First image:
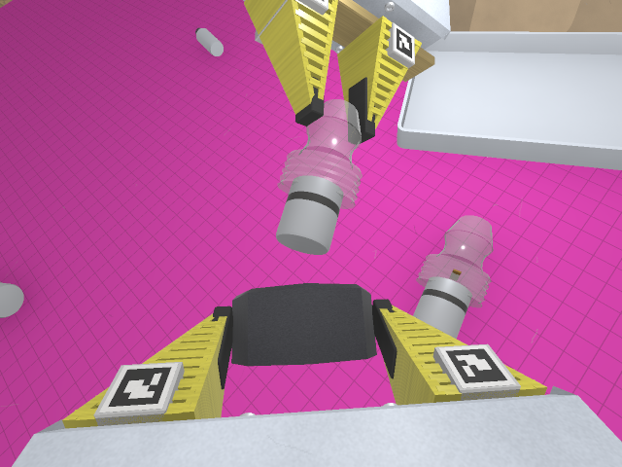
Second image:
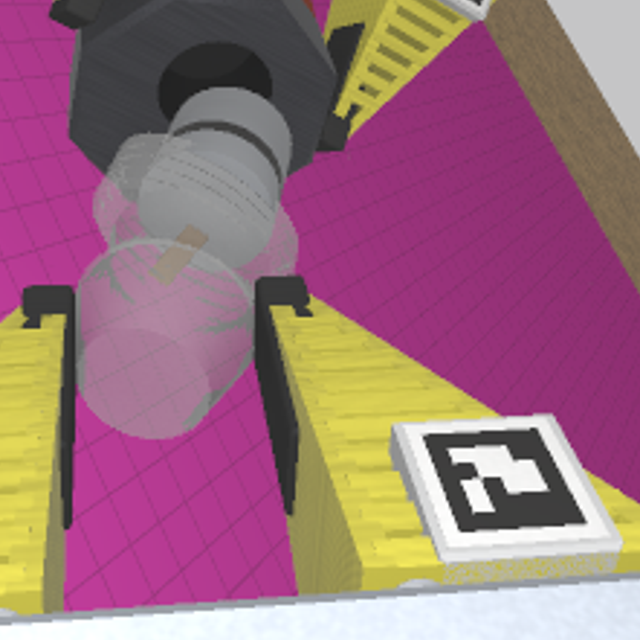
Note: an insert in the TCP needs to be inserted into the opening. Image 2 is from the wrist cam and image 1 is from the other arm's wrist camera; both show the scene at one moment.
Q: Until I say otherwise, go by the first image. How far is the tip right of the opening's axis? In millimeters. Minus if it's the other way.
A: -0.3

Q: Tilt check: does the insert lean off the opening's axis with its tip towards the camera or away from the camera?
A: Towards

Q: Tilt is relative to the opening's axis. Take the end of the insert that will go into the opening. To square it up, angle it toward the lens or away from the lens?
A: Away from the lens

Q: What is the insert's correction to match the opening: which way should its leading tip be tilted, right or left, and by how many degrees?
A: Right, 18 degrees

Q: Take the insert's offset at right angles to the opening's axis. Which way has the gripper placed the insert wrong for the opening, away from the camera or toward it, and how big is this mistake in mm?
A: Toward the camera, 1.8 mm.
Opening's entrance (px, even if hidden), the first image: (304, 291)
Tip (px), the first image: (301, 245)
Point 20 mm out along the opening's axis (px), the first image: (302, 245)
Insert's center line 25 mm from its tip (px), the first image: (316, 194)
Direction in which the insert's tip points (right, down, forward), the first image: [-0.26, 0.91, -0.33]
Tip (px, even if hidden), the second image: (231, 140)
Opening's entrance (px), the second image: (215, 91)
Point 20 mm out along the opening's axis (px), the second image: (225, 146)
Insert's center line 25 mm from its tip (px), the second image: (208, 205)
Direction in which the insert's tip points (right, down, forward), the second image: [0.18, -0.40, 0.90]
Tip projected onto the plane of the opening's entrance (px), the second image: (221, 86)
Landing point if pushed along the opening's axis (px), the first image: (303, 290)
